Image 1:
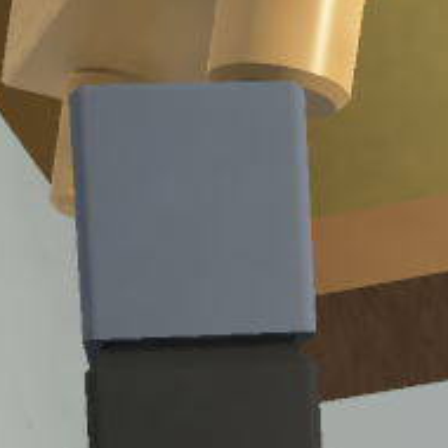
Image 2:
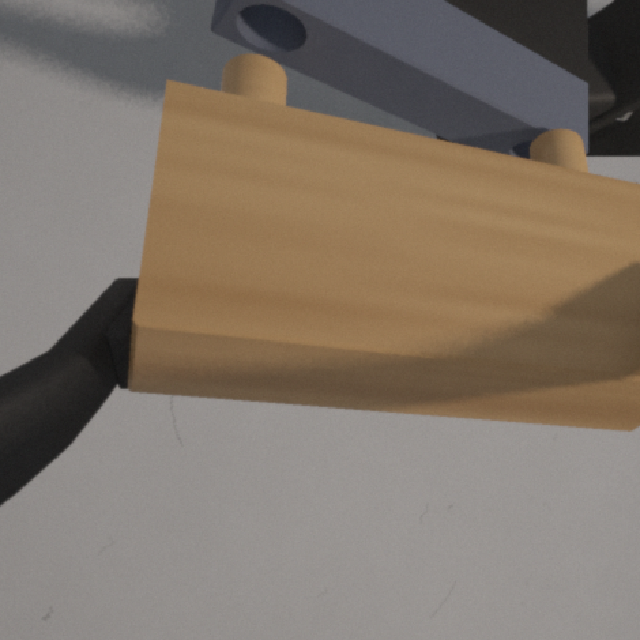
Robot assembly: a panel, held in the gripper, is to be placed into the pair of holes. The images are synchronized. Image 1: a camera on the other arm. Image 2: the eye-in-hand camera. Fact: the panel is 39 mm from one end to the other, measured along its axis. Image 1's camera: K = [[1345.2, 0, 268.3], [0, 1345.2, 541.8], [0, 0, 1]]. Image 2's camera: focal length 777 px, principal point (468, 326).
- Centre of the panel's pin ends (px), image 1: (165, 170)
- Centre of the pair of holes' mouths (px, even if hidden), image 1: (168, 199)
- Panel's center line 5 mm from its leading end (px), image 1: (176, 93)
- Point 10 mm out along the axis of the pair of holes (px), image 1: (160, 42)
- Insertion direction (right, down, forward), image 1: [0.05, 1.00, 0.05]
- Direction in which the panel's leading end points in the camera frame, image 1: [-0.14, 0.99, 0.03]
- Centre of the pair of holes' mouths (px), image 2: (418, 99)
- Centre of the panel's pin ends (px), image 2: (416, 111)
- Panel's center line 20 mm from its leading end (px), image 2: (424, 241)
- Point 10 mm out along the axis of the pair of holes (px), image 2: (413, 167)
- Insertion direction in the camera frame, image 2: [0.05, -0.94, 0.33]
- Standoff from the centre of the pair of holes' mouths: 1.9 mm
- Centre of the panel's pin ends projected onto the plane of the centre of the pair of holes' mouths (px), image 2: (417, 99)
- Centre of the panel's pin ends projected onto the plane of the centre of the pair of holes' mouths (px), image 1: (167, 199)

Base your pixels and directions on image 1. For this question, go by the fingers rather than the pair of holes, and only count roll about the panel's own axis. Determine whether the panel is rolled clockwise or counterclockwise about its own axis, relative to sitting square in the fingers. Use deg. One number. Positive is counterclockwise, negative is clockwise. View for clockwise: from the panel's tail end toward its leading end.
-23

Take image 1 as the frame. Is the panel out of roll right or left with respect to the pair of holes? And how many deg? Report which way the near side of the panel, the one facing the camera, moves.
14 degrees right

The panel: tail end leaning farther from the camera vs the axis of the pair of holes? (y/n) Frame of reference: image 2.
No

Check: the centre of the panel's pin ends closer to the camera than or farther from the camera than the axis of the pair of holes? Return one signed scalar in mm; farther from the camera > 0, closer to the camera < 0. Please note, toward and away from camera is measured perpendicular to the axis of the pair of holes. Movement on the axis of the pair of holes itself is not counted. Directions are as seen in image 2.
0.0
